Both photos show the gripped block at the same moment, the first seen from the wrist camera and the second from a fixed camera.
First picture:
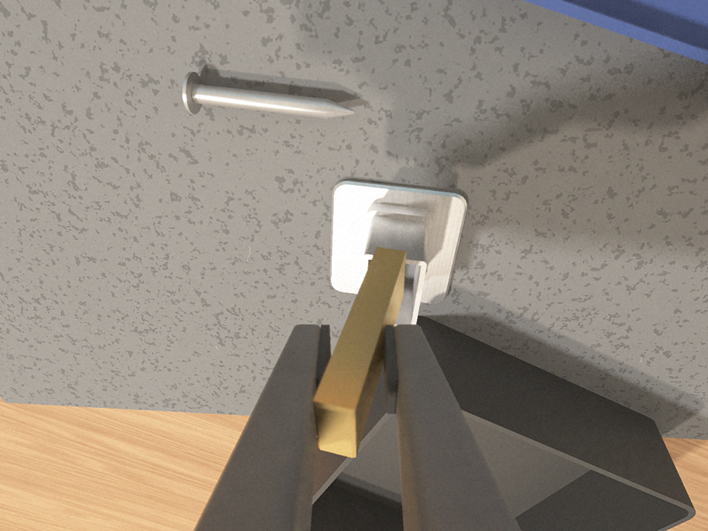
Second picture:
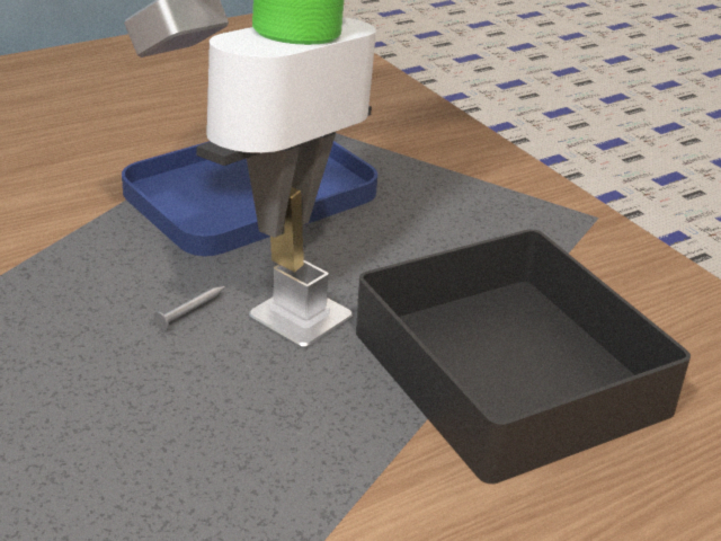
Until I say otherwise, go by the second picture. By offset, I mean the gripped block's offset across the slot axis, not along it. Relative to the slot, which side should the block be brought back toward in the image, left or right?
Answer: Right
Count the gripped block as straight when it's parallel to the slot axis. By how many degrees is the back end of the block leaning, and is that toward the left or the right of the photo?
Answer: 3°, toward the left.
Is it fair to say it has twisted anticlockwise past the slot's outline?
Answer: Yes
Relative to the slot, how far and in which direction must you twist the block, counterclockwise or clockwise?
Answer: Twist it 4° clockwise.
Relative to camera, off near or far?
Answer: Far
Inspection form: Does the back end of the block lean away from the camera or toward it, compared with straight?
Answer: The back end leans 8° toward the camera.
